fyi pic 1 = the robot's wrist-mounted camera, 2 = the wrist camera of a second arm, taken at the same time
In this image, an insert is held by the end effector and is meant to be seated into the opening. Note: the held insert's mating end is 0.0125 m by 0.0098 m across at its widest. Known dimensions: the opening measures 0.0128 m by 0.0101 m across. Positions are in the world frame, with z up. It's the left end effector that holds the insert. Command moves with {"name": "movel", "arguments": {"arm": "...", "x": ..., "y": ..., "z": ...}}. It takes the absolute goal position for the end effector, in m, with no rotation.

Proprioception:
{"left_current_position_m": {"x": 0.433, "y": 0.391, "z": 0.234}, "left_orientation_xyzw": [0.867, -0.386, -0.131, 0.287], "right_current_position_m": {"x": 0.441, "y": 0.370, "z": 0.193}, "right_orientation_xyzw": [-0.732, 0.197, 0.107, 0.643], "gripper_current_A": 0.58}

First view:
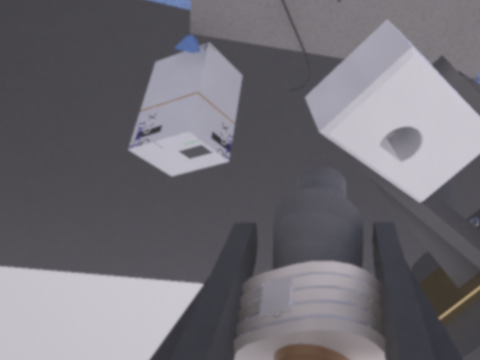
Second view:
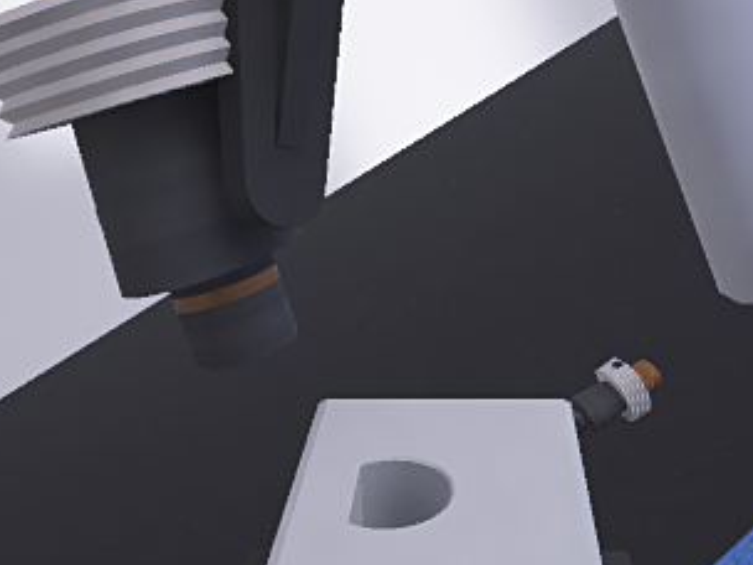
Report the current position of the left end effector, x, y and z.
{"x": 0.433, "y": 0.391, "z": 0.234}
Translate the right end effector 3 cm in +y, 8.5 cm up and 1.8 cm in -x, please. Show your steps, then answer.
Now at {"x": 0.441, "y": 0.370, "z": 0.193}
Move by {"x": -0.018, "y": 0.030, "z": 0.085}
x: 0.441 - 0.018 = 0.423
y: 0.370 + 0.030 = 0.400
z: 0.193 + 0.085 = 0.278
Answer: {"name": "movel", "arguments": {"arm": "right", "x": 0.423, "y": 0.400, "z": 0.278}}
